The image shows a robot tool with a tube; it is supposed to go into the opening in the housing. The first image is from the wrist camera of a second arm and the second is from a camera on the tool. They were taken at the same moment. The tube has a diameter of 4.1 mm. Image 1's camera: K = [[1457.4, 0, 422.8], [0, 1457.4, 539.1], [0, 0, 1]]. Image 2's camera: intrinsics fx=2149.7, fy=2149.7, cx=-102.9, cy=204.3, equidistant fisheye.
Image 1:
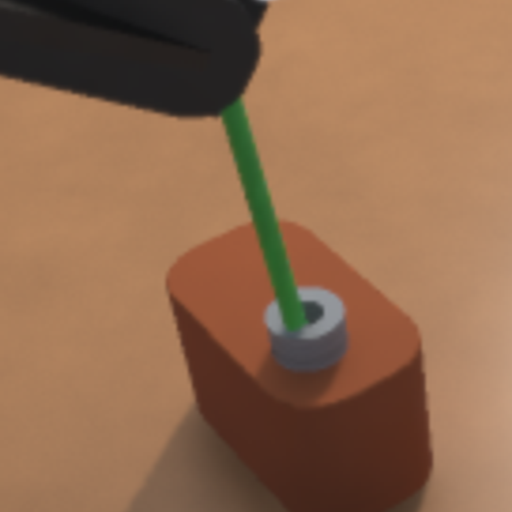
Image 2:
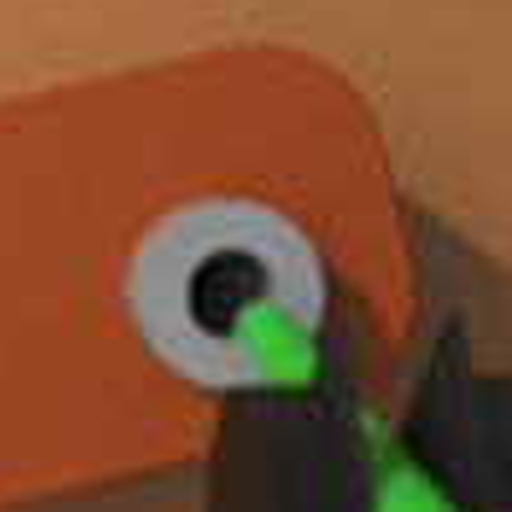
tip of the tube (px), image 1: (295, 323)
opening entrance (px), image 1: (304, 313)
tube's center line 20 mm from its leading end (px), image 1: (268, 231)
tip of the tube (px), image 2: (263, 328)
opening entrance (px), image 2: (231, 295)
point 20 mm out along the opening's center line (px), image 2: (284, 312)
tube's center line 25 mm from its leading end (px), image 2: (303, 383)
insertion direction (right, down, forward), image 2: [-0.03, -0.02, 1.00]
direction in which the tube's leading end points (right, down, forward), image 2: [0.06, -0.09, 0.99]
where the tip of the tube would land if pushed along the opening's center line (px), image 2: (262, 327)
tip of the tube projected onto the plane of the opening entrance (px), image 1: (295, 325)
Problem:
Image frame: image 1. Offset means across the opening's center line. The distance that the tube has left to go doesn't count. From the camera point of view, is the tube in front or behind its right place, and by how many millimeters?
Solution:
In front, 2.9 mm
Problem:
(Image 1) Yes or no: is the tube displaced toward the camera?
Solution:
Yes
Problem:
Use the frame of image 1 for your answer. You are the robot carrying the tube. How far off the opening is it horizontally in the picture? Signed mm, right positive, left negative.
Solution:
-2.0 mm
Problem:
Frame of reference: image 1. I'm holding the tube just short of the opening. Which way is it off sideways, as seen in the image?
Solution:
Left.
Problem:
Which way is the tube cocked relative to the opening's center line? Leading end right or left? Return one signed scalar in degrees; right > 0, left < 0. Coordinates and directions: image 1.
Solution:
5
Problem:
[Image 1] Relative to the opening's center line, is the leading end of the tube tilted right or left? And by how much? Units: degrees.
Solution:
5° right
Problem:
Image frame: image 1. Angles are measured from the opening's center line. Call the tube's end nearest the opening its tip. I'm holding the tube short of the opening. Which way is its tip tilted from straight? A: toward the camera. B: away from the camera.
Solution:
A
